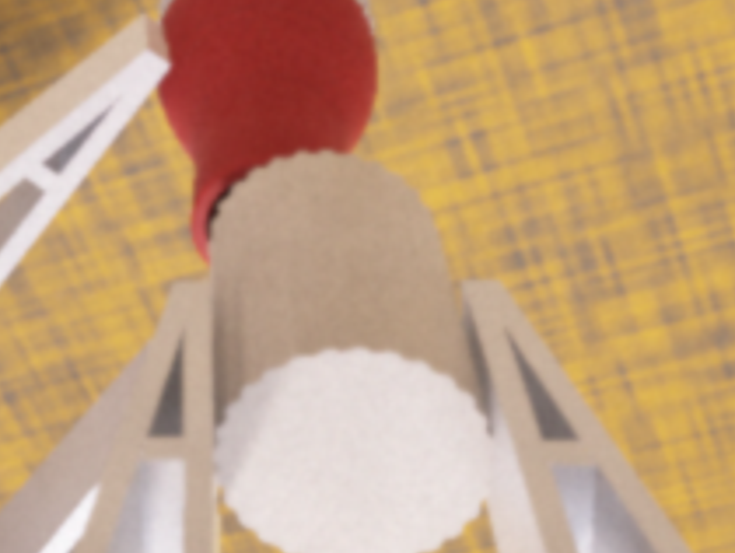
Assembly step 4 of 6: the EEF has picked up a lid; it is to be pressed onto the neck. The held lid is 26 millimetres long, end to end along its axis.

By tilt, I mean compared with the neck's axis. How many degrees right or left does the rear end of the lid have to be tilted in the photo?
2° left.
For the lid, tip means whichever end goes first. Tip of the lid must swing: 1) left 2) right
2
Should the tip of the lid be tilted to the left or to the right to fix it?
The tip should be tilted to the right.
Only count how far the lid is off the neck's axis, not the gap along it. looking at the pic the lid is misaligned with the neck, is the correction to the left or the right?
to the left
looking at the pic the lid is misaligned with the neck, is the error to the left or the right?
to the right
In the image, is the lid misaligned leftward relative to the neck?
No
